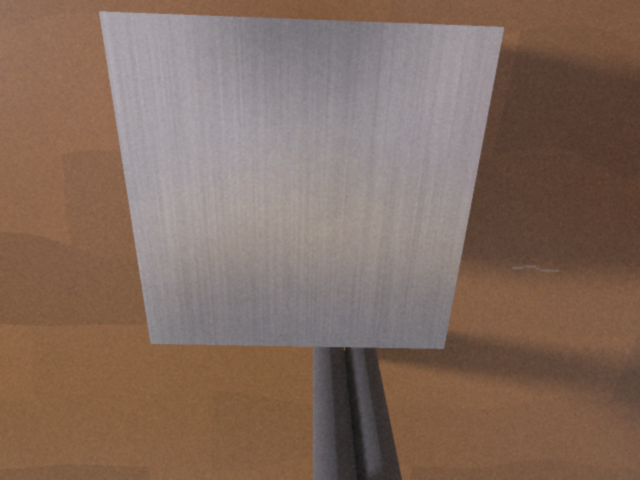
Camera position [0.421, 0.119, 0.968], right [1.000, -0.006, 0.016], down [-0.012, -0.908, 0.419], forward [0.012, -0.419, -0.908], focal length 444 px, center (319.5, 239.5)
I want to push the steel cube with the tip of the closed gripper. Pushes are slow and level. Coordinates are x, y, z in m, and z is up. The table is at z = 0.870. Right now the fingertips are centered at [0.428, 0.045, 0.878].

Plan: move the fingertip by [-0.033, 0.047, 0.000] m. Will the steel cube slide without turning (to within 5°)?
No

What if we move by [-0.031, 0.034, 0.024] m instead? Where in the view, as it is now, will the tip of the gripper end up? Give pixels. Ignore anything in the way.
[176, 286]

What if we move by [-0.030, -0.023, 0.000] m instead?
[233, 421]
